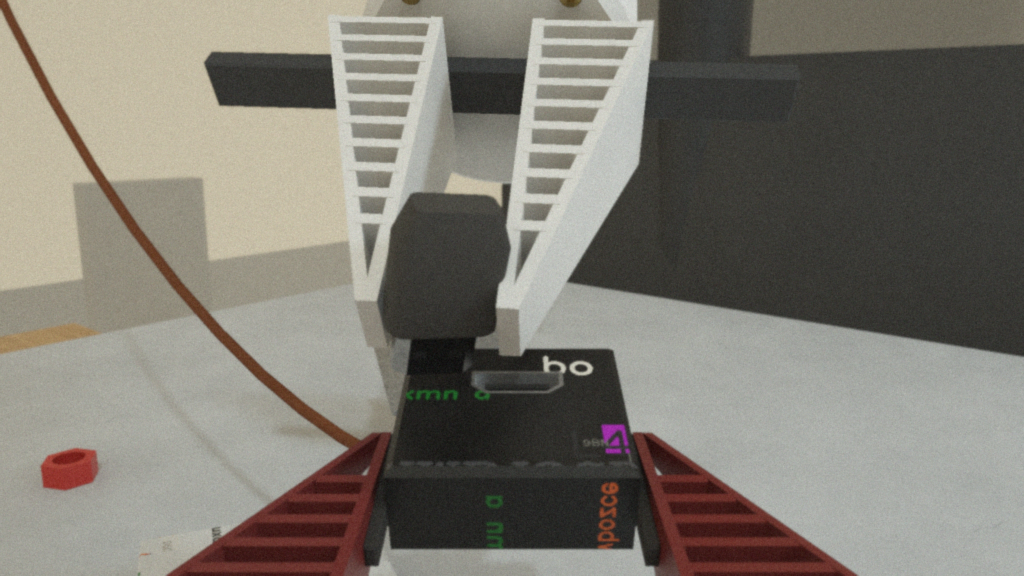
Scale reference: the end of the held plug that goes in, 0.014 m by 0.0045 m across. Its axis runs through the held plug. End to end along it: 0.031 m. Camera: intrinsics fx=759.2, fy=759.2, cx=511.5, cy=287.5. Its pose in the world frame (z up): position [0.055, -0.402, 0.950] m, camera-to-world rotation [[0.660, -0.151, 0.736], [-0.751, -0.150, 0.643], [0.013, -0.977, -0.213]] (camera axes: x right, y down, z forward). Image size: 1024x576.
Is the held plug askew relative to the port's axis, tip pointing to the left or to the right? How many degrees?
10° left
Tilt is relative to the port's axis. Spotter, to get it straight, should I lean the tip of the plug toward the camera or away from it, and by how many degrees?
Toward the camera, 2°
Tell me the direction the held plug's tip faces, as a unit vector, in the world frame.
[0.12, 0.32, -0.94]
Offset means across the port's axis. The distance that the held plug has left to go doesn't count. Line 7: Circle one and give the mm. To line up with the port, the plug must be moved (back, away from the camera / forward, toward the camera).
Forward, toward the camera, 1 mm
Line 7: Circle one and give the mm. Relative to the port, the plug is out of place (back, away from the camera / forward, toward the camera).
Back, away from the camera, 1 mm
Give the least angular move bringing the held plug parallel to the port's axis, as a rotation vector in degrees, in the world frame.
[-8, -5, -3]
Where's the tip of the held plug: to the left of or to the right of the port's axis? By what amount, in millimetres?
15 mm left
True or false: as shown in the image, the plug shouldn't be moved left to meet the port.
True
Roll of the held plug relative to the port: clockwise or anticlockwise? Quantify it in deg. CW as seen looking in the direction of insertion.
18° anticlockwise
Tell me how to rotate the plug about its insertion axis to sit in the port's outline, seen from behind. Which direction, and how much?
Clockwise, 18 degrees
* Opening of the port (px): (517, 382)
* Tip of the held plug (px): (431, 366)
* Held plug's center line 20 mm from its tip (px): (446, 266)
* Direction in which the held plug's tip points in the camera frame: [-0.17, 0.85, 0.49]
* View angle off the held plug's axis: 54°
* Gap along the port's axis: 3 mm
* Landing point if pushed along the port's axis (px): (432, 380)
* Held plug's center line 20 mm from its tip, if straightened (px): (425, 262)
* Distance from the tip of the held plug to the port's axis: 15 mm
